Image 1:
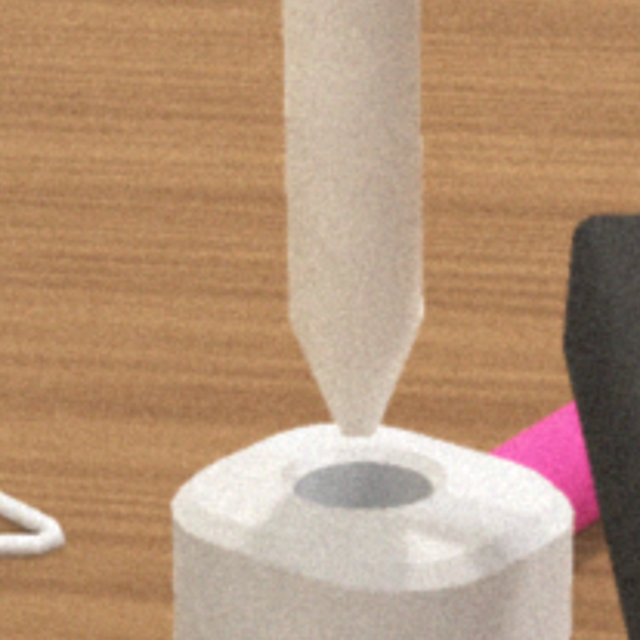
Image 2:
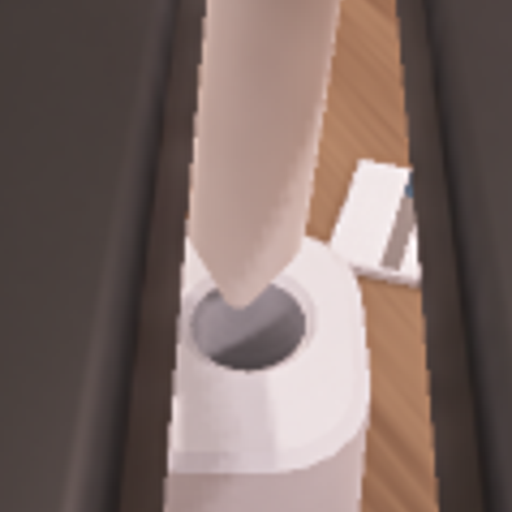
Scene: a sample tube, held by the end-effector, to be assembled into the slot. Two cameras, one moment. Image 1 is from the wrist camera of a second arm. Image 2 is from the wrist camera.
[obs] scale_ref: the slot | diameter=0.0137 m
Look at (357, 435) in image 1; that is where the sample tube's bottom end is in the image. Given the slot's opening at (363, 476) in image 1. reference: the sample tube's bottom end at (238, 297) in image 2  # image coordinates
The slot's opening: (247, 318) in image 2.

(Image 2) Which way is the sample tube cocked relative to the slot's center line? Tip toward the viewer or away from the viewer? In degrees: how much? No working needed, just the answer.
toward, 5.8°
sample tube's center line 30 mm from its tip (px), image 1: (353, 127)
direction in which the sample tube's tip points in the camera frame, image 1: [0.03, 0.98, 0.19]
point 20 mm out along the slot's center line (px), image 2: (242, 219)
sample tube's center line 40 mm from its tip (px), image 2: (269, 33)
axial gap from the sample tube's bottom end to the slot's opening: 4.6 mm
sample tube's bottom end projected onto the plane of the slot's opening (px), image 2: (239, 318)
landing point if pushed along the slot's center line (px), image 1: (357, 479)
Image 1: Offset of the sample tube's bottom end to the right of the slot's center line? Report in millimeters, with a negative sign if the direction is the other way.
-0.6
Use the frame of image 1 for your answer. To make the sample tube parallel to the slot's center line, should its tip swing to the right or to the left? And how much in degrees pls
left, 0.8°
